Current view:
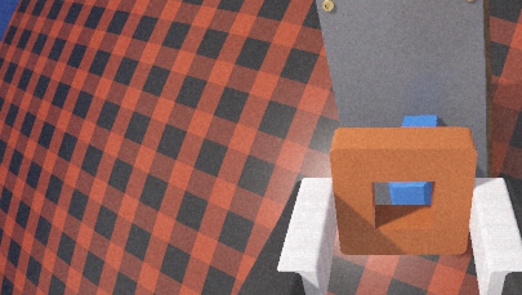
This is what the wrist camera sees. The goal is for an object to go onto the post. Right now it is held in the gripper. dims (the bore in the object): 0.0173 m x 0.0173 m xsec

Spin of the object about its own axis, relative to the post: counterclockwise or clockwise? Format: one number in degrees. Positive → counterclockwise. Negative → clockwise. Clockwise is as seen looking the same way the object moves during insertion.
-6

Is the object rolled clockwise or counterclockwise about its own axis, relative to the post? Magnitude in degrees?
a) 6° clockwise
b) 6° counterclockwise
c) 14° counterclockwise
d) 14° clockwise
a

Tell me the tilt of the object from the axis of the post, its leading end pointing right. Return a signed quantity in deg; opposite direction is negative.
-8

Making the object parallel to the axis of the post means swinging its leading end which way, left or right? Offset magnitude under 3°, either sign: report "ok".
right

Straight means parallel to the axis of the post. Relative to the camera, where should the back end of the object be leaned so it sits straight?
Away from the camera

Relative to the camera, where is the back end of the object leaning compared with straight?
Toward the camera

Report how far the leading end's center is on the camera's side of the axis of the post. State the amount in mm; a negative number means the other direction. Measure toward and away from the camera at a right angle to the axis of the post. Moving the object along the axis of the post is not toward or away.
+25.0

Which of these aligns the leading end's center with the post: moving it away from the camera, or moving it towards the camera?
away
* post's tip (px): (409, 198)
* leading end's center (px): (403, 182)
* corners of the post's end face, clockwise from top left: (392, 187), (422, 187), (425, 210), (396, 210)
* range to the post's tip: 17.4 cm
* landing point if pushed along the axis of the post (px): (411, 142)
